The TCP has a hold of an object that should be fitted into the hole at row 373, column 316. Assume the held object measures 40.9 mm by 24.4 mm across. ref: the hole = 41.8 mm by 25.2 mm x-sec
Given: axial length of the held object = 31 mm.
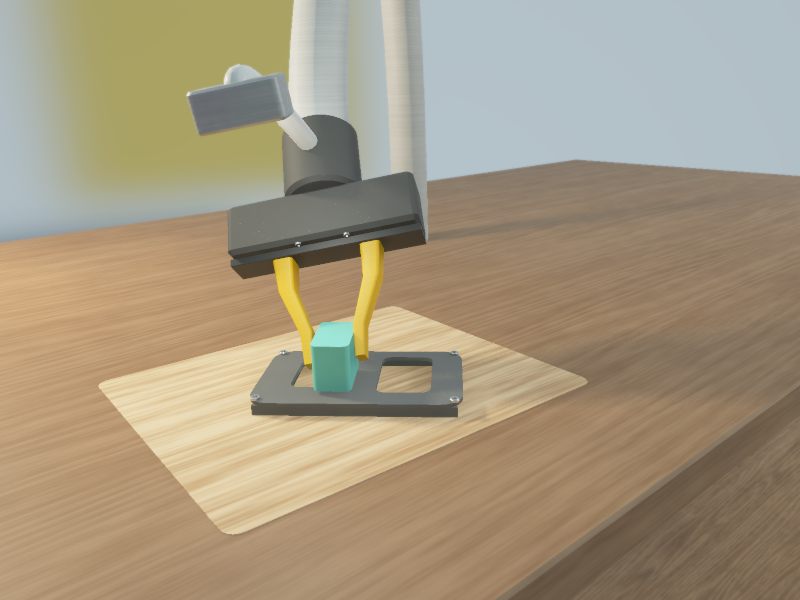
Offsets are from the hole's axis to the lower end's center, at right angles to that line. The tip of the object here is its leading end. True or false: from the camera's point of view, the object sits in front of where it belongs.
True
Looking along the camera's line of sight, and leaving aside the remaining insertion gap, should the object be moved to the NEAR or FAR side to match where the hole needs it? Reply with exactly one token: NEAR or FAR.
FAR
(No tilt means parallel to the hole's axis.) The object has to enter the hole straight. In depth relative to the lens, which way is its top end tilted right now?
Toward the lens
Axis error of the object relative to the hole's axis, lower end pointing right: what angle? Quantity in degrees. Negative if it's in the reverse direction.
0
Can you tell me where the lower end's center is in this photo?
(336, 377)
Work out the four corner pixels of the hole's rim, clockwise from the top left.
(304, 361), (339, 361), (329, 386), (291, 386)
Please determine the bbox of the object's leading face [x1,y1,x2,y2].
[312, 363, 359, 391]
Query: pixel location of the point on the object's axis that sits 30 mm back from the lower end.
(334, 335)
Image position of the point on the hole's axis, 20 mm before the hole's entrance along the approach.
(314, 345)
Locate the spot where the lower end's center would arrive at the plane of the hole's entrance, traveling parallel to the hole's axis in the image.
(337, 381)
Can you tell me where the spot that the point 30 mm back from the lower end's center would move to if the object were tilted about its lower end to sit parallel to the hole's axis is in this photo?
(334, 334)
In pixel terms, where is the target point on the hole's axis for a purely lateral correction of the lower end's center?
(316, 368)
